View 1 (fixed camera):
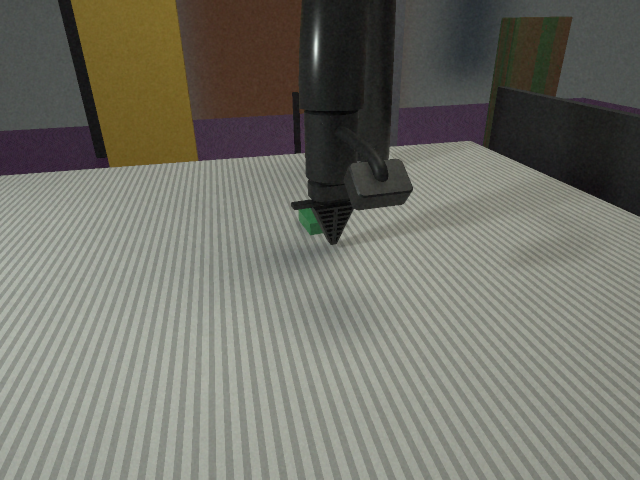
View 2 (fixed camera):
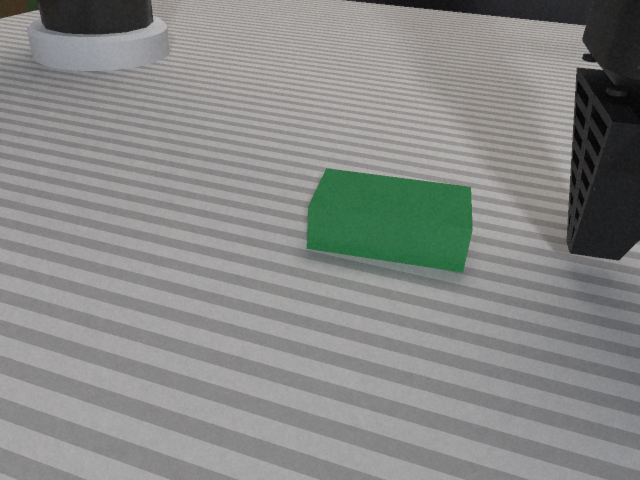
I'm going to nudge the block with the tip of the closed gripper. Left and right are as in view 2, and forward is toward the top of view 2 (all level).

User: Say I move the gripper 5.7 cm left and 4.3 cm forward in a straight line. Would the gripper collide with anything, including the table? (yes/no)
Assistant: yes
